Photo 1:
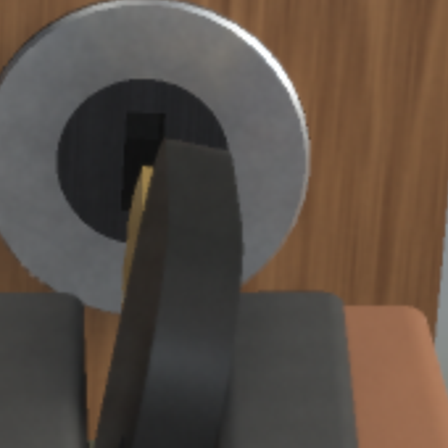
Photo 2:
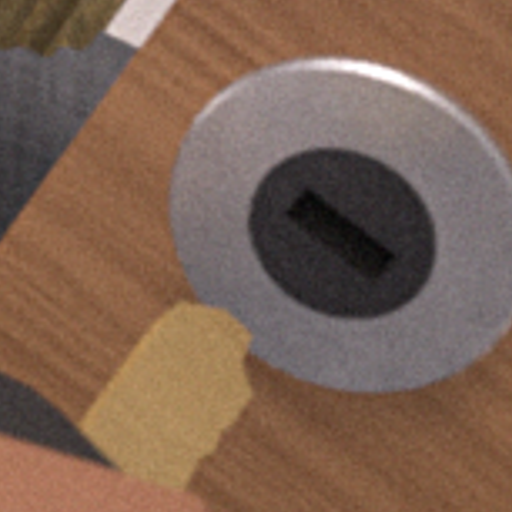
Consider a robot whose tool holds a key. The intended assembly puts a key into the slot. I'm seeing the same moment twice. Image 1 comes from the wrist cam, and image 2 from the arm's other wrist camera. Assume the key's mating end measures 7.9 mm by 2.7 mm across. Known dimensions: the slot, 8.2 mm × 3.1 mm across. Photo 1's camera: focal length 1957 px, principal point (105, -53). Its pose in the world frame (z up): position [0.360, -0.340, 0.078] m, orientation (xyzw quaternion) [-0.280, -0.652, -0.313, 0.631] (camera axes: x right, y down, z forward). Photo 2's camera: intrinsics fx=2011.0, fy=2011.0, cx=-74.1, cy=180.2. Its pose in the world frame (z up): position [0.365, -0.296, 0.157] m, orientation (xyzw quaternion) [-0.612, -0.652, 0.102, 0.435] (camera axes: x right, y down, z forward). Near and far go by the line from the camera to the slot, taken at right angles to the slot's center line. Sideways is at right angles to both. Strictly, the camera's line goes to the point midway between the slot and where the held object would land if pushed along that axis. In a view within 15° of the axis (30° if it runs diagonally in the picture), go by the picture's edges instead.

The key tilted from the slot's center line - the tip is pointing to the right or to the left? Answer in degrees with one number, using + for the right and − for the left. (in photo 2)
0
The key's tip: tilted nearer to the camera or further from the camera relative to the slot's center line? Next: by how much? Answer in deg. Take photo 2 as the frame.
0°
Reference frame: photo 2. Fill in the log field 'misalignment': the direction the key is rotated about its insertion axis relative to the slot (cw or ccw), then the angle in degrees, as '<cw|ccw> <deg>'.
cw 8
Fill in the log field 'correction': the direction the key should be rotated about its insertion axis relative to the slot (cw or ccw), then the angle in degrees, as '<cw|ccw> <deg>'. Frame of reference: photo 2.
ccw 8
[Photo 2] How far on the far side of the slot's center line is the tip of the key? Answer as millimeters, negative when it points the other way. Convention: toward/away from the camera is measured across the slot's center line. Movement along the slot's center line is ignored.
-0.7
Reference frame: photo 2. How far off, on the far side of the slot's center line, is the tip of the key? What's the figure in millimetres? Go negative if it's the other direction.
-0.7
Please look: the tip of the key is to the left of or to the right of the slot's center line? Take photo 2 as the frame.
left
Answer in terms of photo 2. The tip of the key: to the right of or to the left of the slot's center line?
left
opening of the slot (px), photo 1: (143, 162)
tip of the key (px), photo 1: (150, 209)
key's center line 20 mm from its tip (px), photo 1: (151, 320)
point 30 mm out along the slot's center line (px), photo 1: (142, 306)
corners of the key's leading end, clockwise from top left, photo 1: (135, 189), (173, 196), (166, 228), (128, 220)
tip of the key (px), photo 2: (225, 334)
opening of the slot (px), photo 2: (340, 235)
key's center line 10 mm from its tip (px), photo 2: (172, 413)
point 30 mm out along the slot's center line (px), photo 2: (201, 455)
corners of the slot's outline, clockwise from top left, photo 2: (306, 185), (399, 256), (374, 284), (283, 213)
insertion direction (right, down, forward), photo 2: [0.44, -0.42, 0.79]
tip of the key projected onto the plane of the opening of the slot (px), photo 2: (312, 206)
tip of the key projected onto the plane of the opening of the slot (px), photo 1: (150, 128)
